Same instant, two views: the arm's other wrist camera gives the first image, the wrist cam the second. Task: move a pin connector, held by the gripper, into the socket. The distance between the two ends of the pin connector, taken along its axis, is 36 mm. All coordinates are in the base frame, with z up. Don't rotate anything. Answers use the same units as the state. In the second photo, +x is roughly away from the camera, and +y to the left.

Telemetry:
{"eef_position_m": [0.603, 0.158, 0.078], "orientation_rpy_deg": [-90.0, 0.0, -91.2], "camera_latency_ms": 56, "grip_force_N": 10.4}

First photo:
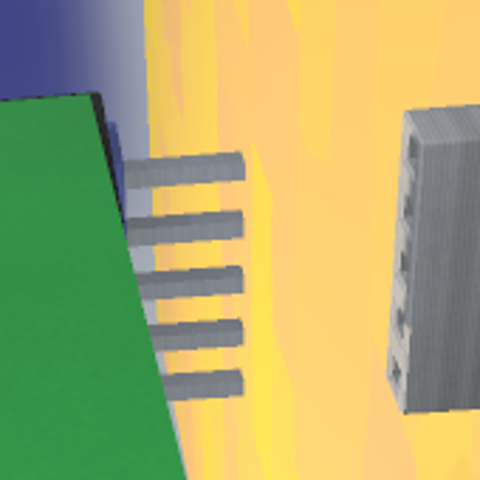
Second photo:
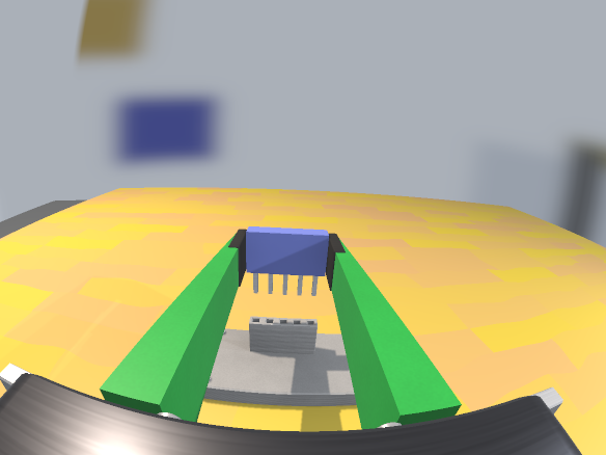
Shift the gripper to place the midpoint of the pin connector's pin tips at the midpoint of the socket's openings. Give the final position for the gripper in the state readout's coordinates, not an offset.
[0.603, 0.158, 0.059]

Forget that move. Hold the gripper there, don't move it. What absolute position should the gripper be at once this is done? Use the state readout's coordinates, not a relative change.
[0.603, 0.158, 0.078]
